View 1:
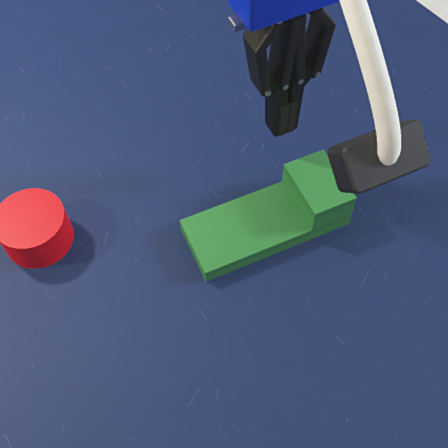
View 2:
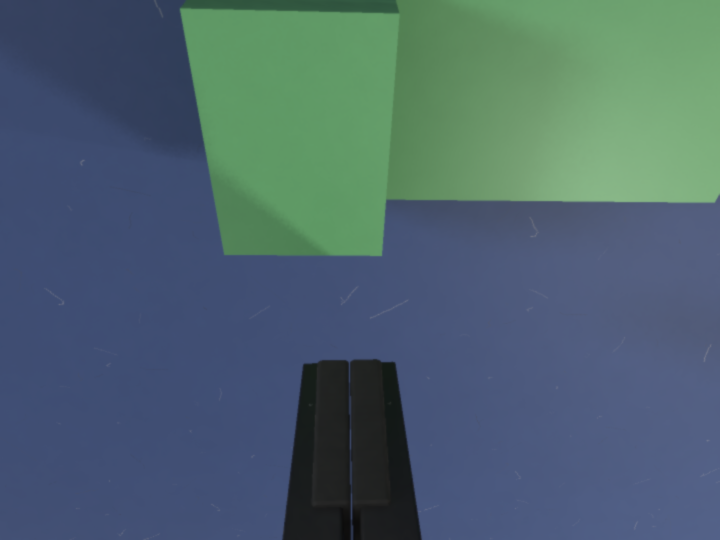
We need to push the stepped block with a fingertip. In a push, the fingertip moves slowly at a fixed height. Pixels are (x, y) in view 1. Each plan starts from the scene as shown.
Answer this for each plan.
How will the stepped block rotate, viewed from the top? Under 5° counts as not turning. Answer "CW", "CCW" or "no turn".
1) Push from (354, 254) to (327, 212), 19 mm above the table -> CCW
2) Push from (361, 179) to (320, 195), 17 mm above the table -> no turn
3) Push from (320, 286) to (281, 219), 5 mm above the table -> no turn
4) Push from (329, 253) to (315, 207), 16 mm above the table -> CCW
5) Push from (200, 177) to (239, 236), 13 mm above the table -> CCW
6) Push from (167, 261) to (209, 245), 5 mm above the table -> no turn
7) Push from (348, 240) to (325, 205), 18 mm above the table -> CCW
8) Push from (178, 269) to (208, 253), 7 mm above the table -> no turn
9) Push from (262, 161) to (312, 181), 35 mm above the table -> CW
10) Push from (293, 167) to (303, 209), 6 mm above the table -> CW
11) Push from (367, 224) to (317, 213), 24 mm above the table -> CCW
